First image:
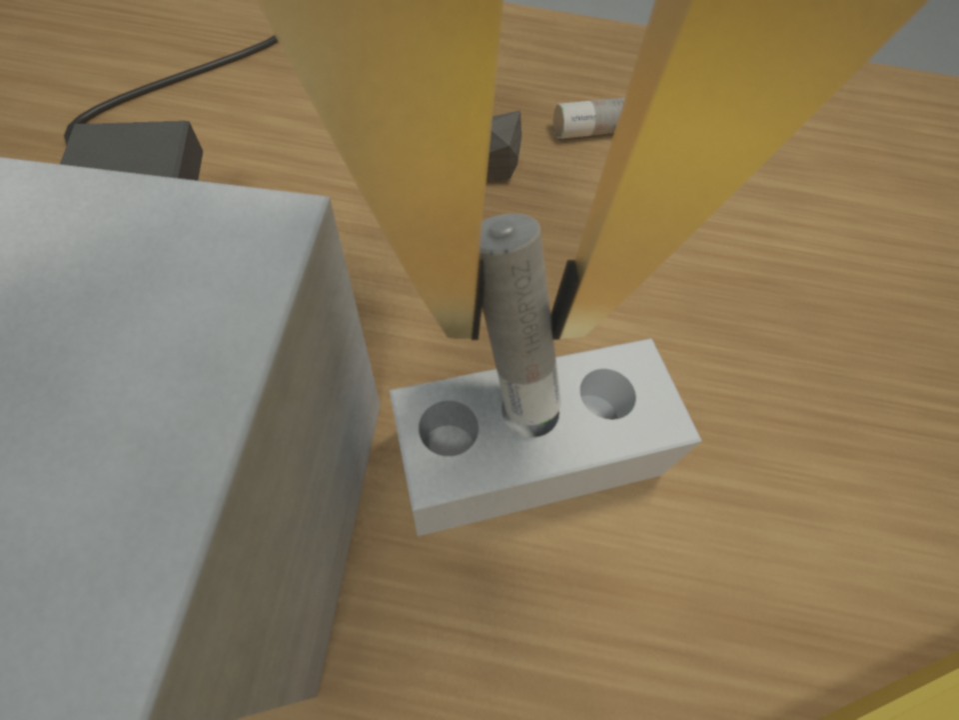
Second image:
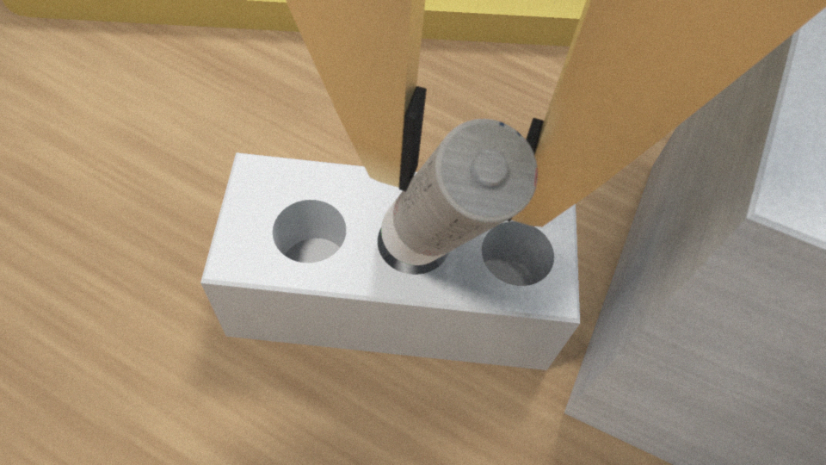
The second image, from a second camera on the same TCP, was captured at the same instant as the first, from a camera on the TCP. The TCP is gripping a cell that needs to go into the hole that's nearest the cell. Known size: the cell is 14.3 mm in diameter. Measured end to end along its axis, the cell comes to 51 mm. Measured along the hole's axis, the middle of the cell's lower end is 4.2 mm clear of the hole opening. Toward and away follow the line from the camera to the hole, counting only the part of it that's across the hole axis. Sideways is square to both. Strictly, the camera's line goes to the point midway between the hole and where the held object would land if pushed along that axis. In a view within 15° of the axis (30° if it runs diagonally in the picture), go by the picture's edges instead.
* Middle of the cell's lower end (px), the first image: (533, 403)
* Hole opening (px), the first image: (530, 410)
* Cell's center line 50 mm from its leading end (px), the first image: (502, 231)
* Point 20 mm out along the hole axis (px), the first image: (543, 373)
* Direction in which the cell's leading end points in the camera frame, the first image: [0.18, 0.71, 0.68]
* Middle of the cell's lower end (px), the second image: (415, 230)
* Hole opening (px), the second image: (413, 241)
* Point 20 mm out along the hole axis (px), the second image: (420, 188)
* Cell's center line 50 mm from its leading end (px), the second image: (488, 169)
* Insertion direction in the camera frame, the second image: [-0.06, 0.50, 0.86]
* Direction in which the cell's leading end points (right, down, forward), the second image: [-0.19, 0.16, 0.97]
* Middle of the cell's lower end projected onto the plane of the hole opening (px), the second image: (414, 240)
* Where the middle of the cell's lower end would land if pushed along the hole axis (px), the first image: (530, 410)
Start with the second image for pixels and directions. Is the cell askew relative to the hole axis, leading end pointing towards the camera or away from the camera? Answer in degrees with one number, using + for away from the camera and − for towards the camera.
+19
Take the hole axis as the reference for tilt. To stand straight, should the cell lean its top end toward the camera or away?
away
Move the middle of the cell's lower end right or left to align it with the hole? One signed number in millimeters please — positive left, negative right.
0.0
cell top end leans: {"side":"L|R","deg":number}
{"side":"R","deg":10}
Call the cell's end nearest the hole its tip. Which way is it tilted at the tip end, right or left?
left
